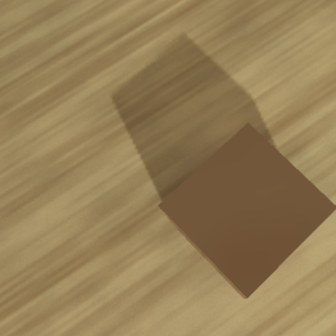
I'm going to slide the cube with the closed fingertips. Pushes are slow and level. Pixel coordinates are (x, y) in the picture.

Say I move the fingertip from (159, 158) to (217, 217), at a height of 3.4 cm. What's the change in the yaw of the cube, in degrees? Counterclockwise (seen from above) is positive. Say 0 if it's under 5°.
33
